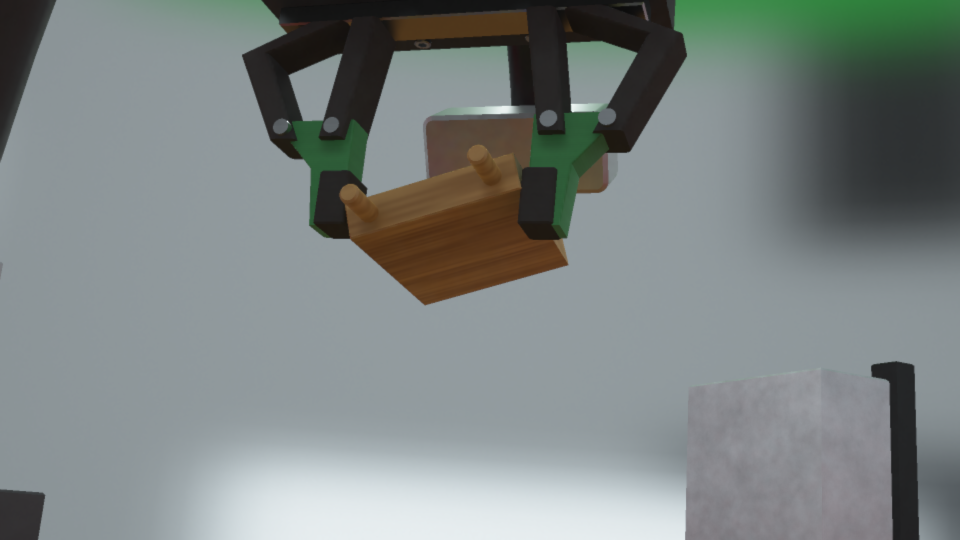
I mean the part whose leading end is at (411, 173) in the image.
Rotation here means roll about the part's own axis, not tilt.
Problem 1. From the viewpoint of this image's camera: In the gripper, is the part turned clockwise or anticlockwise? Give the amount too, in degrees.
17° anticlockwise
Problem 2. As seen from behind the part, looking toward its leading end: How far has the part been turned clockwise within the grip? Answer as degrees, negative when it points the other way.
17
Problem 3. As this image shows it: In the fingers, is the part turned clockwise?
No
